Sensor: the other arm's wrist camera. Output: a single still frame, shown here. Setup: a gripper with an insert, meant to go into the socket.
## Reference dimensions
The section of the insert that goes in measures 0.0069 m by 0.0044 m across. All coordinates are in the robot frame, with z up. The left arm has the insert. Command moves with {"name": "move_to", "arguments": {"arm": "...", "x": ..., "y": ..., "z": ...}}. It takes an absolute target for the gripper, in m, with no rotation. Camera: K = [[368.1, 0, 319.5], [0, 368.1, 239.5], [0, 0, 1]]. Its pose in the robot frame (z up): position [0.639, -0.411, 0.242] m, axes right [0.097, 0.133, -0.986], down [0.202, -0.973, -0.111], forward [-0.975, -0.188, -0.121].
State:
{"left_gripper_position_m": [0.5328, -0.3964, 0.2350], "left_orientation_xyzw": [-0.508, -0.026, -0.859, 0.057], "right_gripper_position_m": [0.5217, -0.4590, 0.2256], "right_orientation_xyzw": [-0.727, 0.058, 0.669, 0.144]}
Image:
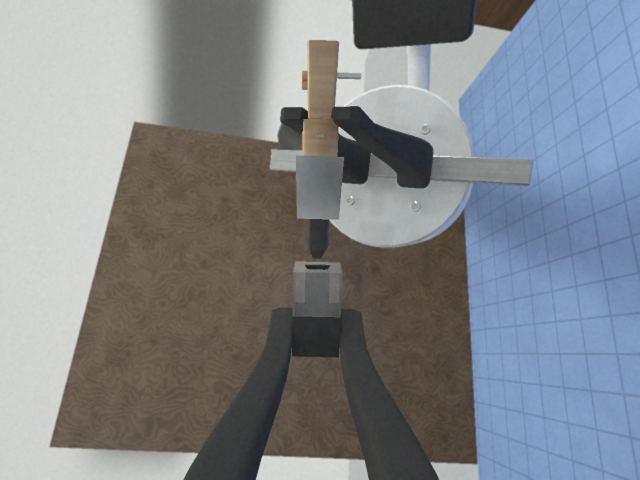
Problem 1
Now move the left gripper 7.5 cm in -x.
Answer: {"name": "move_to", "arguments": {"arm": "left", "x": 0.4578, "y": -0.3964, "z": 0.2350}}
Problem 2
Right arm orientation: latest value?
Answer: [-0.727, 0.058, 0.669, 0.144]
